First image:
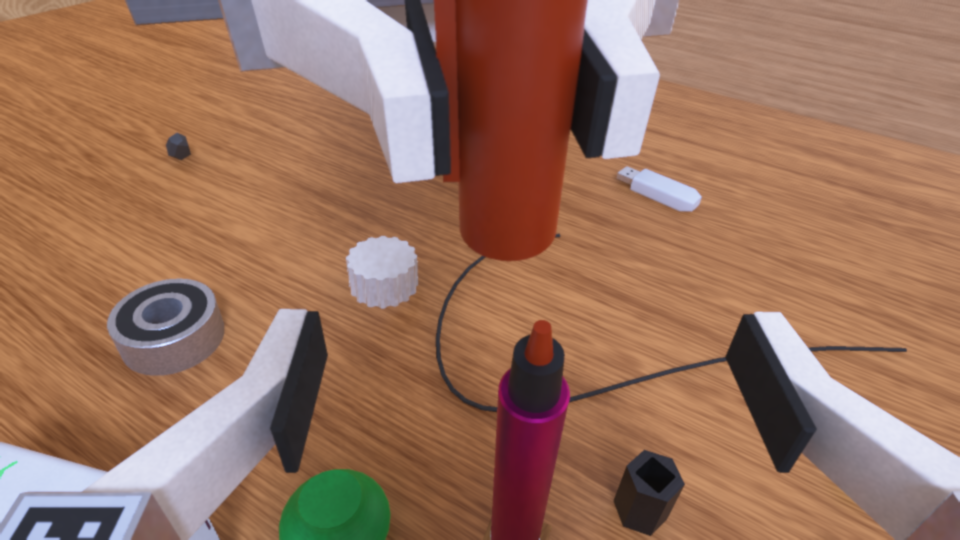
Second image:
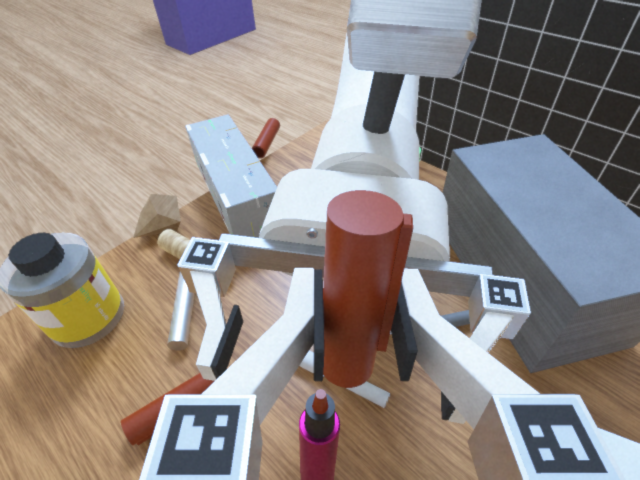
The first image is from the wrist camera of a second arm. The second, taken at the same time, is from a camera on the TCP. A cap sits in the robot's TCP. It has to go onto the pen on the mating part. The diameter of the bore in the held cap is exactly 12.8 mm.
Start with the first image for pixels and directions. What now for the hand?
Shift the cap 7.9 mm right and 0.7 mm closer to the camera. Then guide it straight on.
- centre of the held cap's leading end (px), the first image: [507, 227]
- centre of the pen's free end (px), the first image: [542, 326]
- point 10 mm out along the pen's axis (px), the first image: [547, 292]
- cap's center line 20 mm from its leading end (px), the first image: [513, 124]
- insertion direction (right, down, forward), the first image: [-0.01, 0.70, 0.71]
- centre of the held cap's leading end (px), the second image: [346, 363]
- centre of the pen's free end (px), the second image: [320, 393]
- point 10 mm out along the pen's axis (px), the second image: [321, 378]
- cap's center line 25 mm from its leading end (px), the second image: [353, 310]
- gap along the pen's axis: 24.3 mm
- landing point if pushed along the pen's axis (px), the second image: [342, 402]
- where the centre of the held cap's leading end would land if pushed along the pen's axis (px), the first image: [502, 320]
